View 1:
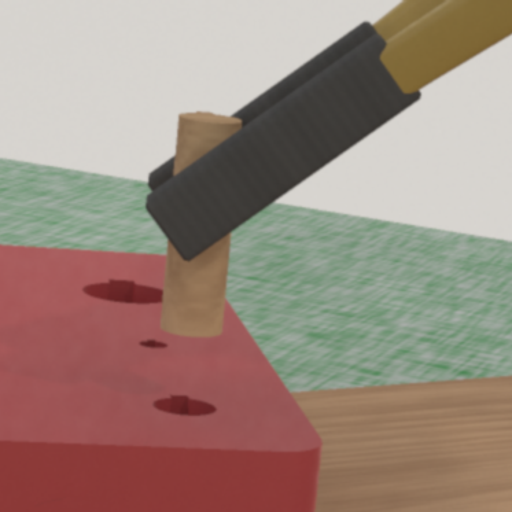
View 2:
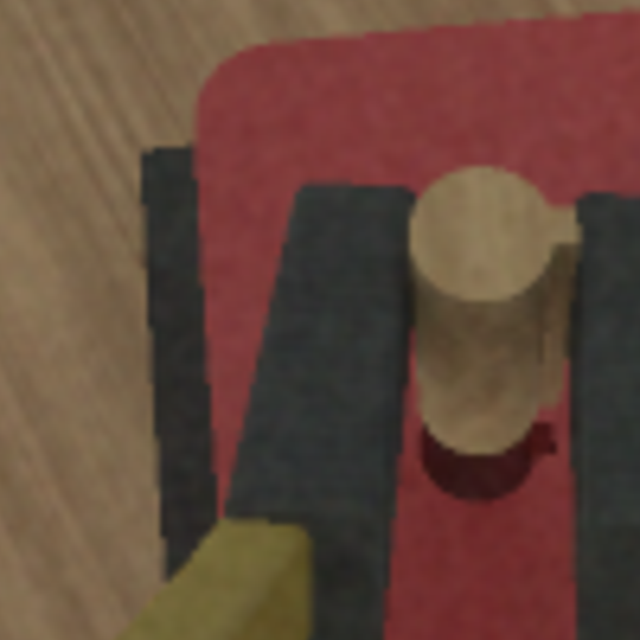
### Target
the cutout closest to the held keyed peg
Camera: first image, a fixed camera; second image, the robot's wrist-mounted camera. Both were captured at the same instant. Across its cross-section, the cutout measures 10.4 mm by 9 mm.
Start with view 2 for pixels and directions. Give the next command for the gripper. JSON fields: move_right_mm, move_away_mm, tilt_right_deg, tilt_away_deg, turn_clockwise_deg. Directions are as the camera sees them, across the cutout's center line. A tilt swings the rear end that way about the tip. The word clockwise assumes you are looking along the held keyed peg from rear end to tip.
{"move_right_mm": 0.0, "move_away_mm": -0.1, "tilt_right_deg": 0, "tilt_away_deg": 0, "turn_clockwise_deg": 0}
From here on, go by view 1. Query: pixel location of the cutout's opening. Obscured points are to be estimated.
(184, 406)
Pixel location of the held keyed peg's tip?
(191, 329)
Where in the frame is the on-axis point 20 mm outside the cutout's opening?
(197, 267)
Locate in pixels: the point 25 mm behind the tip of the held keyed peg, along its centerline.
(207, 151)
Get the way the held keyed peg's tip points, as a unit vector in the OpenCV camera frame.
[-0.11, 0.97, 0.24]
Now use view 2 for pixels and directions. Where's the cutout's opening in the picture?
(477, 445)
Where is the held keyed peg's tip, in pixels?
(479, 397)
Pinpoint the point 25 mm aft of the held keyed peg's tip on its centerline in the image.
(481, 263)
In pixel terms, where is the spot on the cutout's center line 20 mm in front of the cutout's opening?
(478, 355)
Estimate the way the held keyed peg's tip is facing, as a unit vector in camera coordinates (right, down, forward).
[-0.05, 0.33, 0.94]
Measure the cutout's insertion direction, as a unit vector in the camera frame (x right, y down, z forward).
[-0.05, 0.33, 0.94]
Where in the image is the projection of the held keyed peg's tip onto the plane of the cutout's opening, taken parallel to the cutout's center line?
(478, 445)
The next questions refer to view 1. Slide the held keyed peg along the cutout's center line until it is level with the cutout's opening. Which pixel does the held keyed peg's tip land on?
(184, 406)
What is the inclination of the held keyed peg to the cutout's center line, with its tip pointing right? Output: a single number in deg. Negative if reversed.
0.0
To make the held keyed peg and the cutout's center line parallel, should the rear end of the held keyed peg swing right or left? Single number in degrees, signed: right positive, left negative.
0.0
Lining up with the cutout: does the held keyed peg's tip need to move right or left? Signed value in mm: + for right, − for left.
0.1
